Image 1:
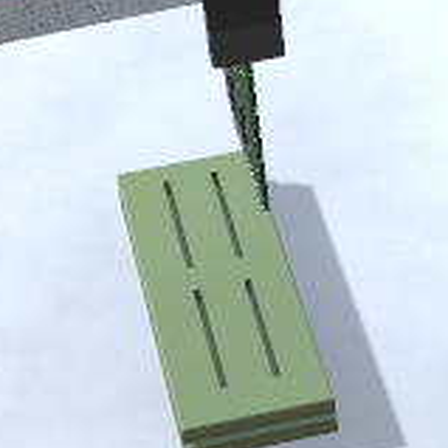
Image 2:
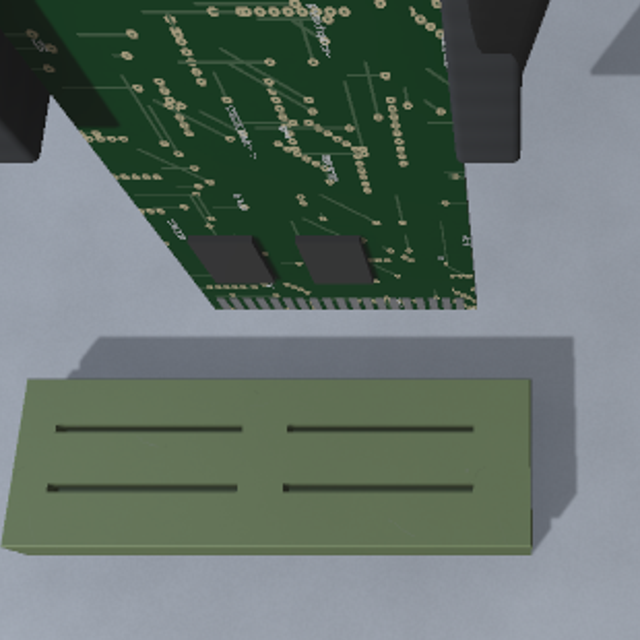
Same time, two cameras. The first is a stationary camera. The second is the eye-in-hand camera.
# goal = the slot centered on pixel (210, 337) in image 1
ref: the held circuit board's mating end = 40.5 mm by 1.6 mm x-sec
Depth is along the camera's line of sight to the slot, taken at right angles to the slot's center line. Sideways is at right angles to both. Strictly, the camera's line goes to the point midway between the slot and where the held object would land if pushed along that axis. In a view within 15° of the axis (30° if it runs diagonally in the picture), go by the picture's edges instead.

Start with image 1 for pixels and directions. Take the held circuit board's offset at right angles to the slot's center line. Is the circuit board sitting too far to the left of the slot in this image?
No
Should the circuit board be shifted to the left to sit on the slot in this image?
Yes
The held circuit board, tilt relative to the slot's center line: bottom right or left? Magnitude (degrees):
0 deg
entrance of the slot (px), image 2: (378, 487)
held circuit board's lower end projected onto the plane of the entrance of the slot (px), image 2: (394, 419)
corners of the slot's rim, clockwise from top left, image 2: (283, 483), (473, 483), (473, 492), (282, 492)
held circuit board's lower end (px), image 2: (346, 306)
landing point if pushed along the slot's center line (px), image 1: (272, 332)
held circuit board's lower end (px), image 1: (250, 163)
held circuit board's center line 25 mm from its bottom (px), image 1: (240, 78)
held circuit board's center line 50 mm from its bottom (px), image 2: (241, 55)
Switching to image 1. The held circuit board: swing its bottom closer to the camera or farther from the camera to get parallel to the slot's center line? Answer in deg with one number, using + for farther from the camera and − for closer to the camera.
0
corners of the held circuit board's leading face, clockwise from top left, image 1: (232, 119), (239, 118), (269, 210), (263, 211)
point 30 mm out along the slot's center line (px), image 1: (196, 243)
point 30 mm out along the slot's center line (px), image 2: (350, 445)
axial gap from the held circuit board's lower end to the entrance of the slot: 5.24 cm
